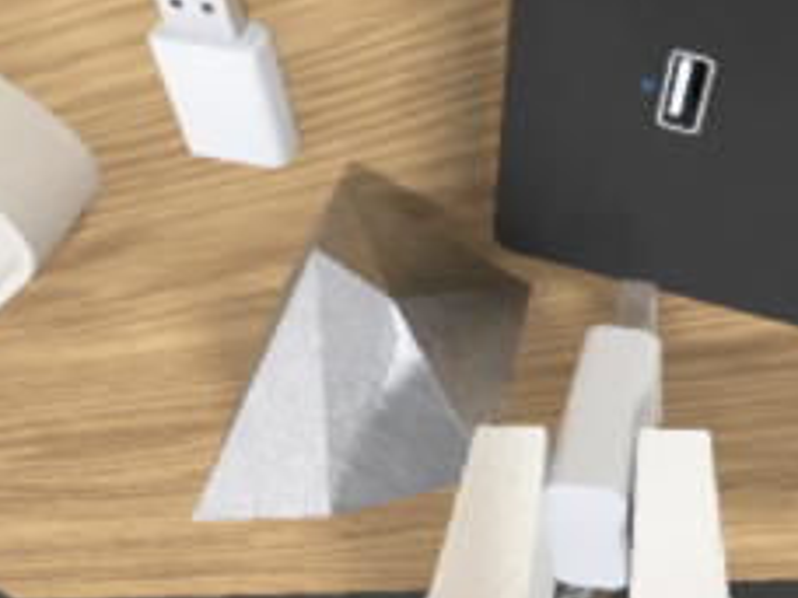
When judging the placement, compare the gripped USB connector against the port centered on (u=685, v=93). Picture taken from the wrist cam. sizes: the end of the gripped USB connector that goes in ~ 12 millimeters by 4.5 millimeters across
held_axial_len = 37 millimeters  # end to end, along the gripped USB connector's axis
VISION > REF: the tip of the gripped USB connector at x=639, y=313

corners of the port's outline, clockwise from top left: x=675, y=52, x=711, y=62, x=694, y=131, x=659, y=122
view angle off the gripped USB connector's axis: 44°
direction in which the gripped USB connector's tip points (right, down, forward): [0.13, -0.67, 0.73]
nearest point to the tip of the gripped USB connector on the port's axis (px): x=643, y=240
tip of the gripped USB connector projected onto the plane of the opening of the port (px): x=679, y=167
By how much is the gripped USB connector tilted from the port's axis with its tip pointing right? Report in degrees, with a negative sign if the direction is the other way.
-1
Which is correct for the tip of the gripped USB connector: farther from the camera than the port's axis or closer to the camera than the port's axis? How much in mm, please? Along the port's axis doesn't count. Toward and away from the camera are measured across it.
farther, 14 mm
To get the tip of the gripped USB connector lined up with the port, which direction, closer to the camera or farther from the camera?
closer
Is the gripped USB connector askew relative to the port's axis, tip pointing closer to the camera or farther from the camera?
farther
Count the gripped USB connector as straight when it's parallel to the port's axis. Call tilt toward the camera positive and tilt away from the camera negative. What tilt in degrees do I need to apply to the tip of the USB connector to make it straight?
+6°
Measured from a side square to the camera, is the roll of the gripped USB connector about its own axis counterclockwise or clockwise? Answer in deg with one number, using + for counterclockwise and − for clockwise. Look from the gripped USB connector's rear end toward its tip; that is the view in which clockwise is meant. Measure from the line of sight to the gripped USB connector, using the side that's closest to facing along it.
10
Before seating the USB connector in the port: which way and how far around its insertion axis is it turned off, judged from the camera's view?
counterclockwise 10°
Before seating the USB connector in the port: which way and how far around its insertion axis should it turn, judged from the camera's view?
clockwise 10°
